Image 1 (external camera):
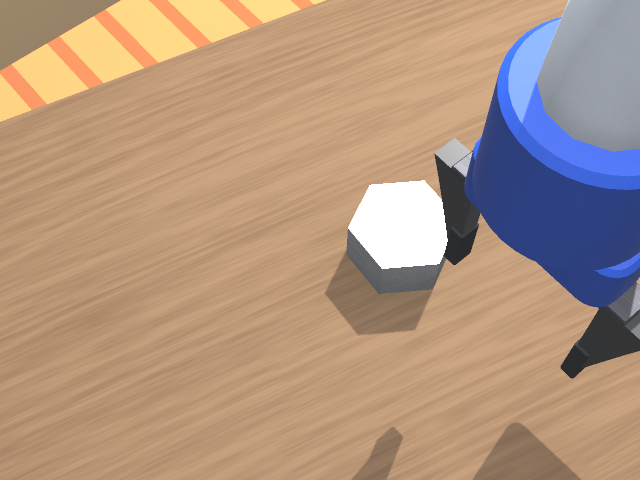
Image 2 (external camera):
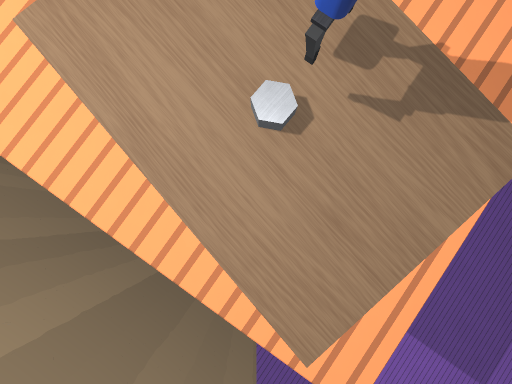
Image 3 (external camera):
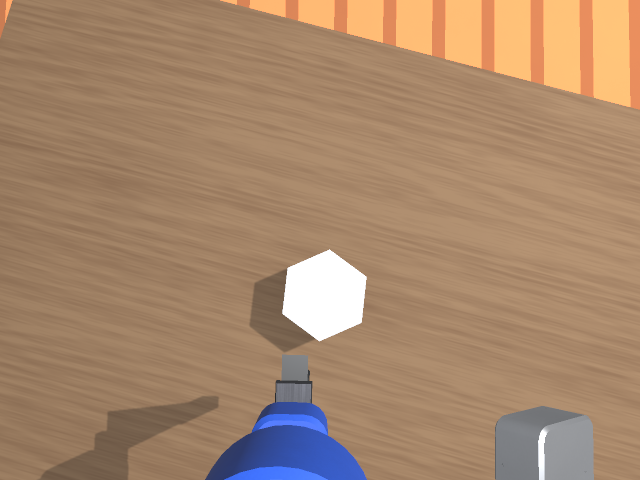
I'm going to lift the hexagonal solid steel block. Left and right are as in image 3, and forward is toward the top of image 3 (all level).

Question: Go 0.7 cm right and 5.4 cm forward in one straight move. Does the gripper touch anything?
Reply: No.
